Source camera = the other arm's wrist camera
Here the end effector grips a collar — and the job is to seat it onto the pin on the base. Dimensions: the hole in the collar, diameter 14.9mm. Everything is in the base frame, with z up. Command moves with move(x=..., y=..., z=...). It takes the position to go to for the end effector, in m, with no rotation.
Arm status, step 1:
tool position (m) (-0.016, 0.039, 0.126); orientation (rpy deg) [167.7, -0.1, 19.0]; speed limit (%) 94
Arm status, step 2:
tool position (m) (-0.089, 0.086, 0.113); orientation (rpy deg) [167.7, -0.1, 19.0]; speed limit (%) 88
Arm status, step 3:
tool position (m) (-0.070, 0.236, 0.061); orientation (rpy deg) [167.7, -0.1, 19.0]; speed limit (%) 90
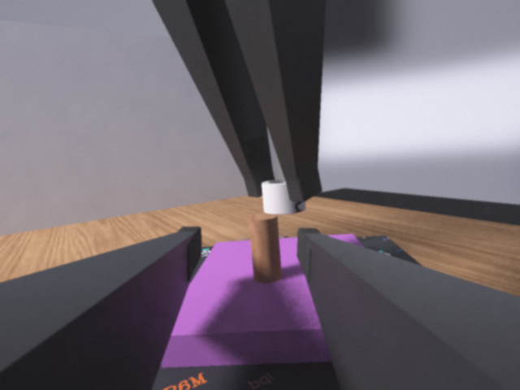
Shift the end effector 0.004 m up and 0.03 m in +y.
move(x=-0.070, y=0.266, z=0.065)
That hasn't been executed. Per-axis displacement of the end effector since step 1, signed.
(-0.054, 0.197, -0.065)
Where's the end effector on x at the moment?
-0.070
